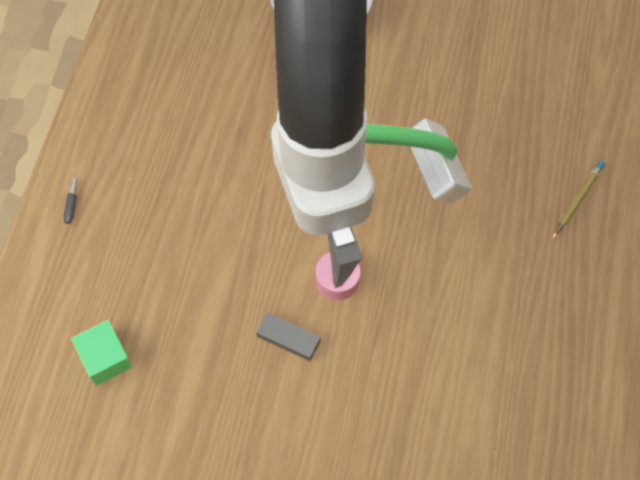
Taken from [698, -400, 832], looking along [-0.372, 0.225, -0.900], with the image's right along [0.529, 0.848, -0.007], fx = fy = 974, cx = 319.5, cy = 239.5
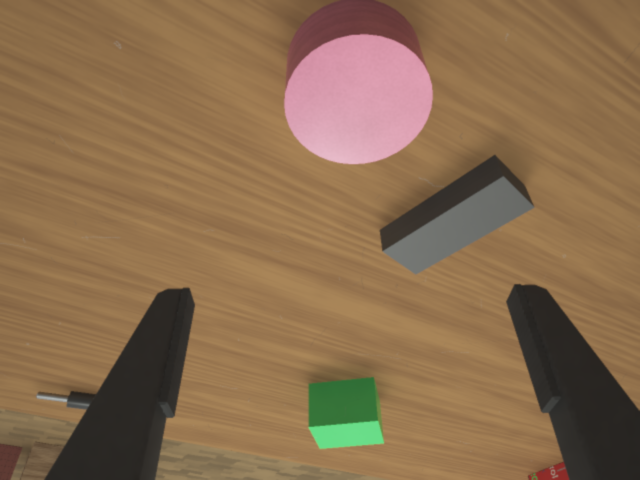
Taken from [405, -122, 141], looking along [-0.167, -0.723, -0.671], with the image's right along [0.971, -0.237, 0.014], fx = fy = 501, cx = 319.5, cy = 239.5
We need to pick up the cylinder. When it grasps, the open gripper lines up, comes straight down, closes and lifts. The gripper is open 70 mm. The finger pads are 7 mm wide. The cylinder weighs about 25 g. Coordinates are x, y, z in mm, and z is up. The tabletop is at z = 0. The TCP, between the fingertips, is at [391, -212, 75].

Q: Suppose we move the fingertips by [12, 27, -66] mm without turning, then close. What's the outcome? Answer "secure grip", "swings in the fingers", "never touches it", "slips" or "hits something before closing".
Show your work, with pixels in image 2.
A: Open fingertips: [231, 27] and [493, 26]
Their height above the table: 9 mm
Way in: clear.
The fingers overlap it by 12 mm from their tips.
They meet a corner or a slope.
That's too steep for friction to hold.
Answer: slips
